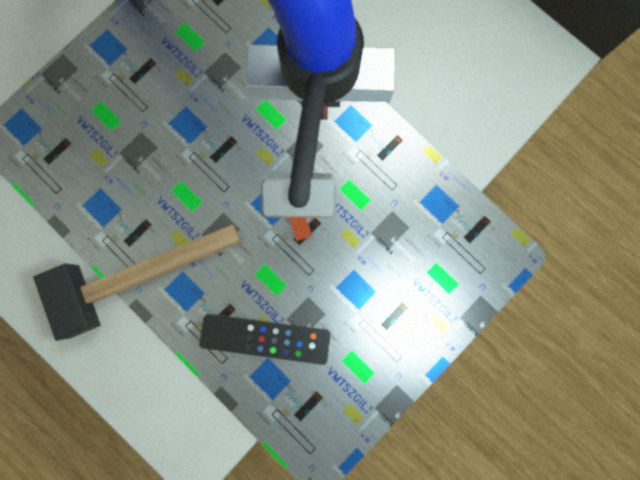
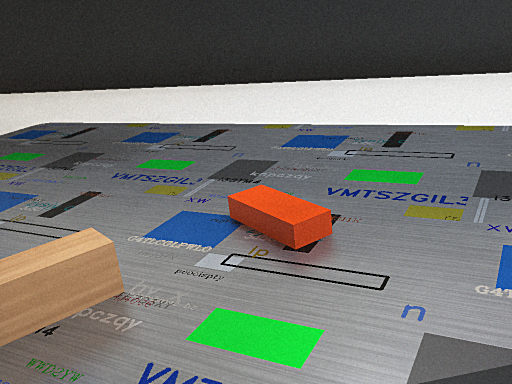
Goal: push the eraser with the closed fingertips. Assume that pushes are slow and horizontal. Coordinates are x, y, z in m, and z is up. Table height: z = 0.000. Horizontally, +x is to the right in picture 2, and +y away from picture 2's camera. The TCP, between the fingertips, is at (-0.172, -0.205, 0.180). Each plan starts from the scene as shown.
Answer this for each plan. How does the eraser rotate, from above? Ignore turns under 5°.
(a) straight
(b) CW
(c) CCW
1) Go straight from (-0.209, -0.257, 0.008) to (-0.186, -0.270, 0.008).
b
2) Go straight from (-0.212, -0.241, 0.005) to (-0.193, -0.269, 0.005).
a
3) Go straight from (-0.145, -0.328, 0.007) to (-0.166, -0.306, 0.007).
a
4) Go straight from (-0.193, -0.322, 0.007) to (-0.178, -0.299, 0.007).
c
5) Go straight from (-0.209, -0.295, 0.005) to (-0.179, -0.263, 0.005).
b
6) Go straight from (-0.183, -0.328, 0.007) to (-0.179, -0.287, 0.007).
c
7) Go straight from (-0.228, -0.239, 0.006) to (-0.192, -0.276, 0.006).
a
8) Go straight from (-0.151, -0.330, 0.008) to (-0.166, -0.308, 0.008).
a
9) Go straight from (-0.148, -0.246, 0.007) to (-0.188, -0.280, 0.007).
c
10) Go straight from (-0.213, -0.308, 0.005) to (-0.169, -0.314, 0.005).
c
